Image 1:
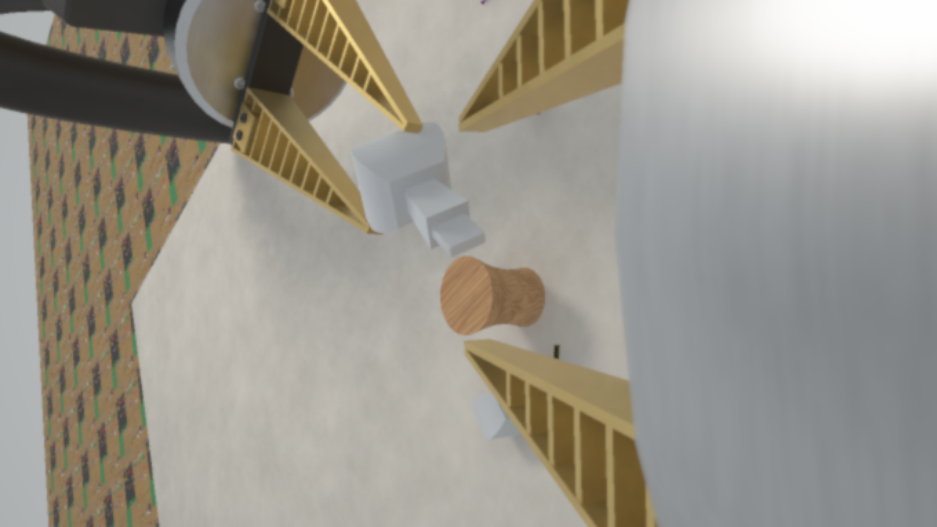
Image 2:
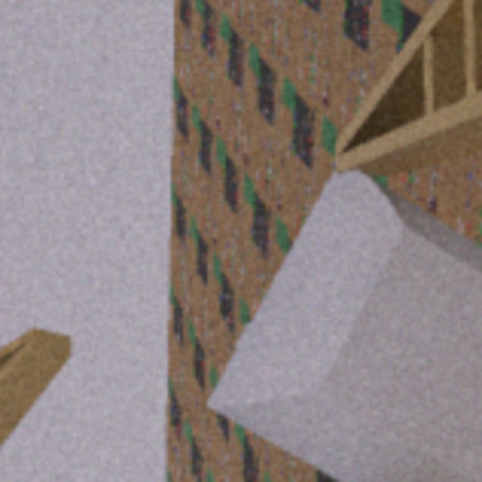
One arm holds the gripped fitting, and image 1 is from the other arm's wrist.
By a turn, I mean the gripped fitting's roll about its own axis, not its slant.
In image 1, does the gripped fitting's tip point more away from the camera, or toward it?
toward
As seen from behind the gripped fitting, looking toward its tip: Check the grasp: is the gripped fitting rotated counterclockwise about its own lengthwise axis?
no
